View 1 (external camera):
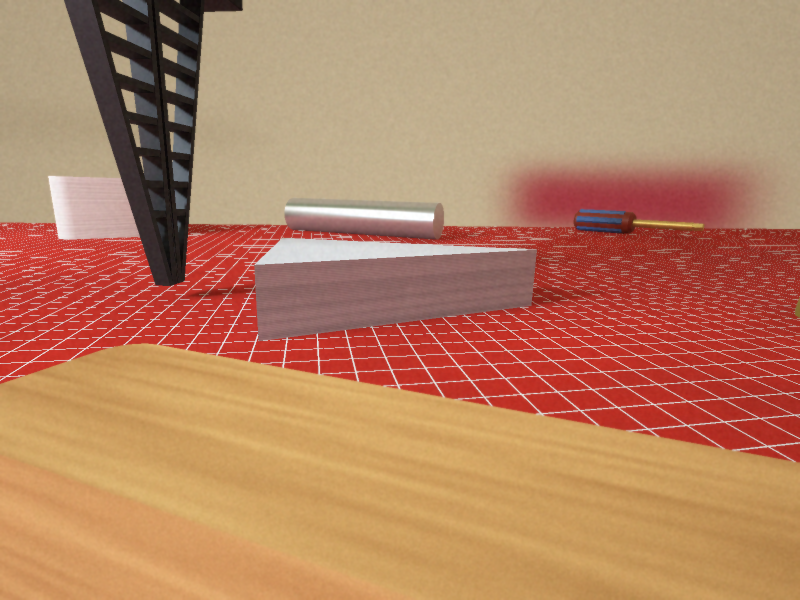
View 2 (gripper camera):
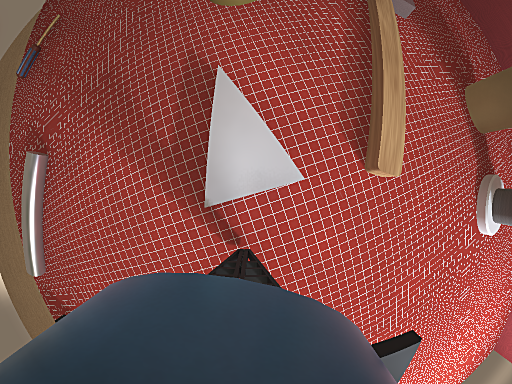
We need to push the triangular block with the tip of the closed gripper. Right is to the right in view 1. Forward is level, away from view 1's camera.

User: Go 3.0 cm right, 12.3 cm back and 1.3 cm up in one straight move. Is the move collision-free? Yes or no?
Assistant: Yes
